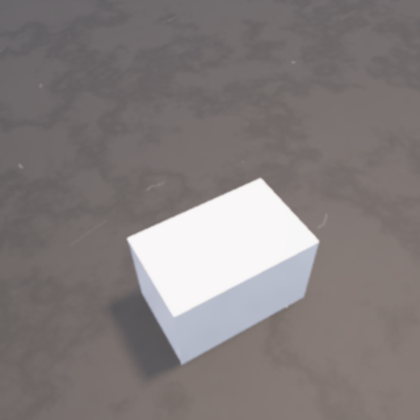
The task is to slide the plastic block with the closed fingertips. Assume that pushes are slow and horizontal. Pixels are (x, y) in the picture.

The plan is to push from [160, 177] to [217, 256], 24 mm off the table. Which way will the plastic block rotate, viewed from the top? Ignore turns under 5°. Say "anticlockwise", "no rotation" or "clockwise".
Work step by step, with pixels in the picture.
In the picture, it goes mostly down.
The center of mass is at [222, 269]. Projected to the push's height, it's at [222, 262].
The push's line passes through the center of mass.
Pushing down, through the center of mass, slides it with almost no turn.
Answer: no rotation
